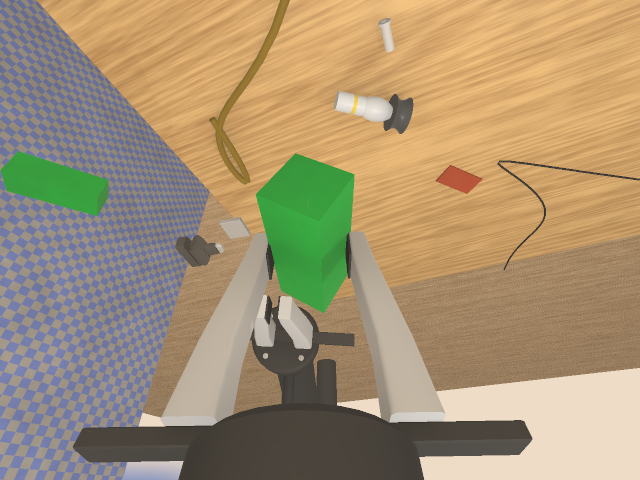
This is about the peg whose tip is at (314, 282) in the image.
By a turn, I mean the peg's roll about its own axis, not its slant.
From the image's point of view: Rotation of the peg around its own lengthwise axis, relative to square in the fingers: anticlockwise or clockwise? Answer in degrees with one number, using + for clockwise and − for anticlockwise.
30.9

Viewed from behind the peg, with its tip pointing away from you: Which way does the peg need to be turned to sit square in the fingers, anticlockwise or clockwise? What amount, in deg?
30.9 degrees anticlockwise

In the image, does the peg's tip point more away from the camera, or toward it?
Away

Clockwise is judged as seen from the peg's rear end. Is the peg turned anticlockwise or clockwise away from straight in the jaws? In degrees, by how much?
30.9 degrees clockwise

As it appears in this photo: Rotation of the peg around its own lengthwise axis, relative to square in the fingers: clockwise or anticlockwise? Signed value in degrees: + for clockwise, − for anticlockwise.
30.9
